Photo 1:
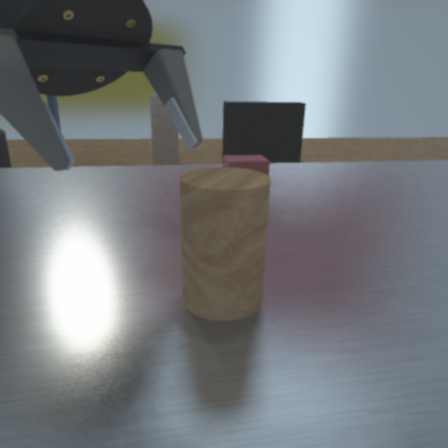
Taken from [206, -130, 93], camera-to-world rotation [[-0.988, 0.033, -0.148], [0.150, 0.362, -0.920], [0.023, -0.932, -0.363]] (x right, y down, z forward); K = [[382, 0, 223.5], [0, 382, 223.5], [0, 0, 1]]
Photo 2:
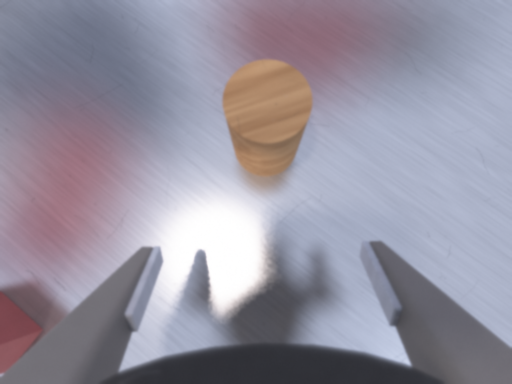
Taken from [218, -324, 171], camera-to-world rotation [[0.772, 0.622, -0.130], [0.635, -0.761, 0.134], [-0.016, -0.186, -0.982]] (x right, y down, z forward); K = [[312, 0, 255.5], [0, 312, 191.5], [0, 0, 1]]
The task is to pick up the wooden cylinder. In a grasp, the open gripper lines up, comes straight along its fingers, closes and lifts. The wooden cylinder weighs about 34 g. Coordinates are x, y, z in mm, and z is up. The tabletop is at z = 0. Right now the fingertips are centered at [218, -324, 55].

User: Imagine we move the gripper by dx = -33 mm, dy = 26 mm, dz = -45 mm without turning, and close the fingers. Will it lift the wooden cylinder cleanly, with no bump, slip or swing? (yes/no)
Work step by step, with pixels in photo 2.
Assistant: Open fingertips: [175, 173] and [310, 170]
Their height above the table: 10 mm
Way in: clear.
The fingers overlap it by 5 mm from their tips.
They only catch its edge, so the first finger pushes it aside.
Answer: no

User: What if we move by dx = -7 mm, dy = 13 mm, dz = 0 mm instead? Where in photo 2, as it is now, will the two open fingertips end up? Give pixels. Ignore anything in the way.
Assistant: [173, 213] and [366, 208]

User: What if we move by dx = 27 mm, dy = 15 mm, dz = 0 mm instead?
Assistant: [245, 267] and [446, 263]

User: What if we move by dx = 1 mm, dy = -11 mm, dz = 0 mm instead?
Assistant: [142, 279] and [343, 274]

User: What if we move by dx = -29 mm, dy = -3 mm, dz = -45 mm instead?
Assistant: [143, 220] and [282, 217]

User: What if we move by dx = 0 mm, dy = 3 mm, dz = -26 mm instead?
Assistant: [185, 247] and [346, 243]

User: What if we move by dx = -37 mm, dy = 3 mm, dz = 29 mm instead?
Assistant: [45, 164] and [292, 157]

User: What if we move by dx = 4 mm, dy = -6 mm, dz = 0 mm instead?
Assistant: [158, 272] and [358, 267]
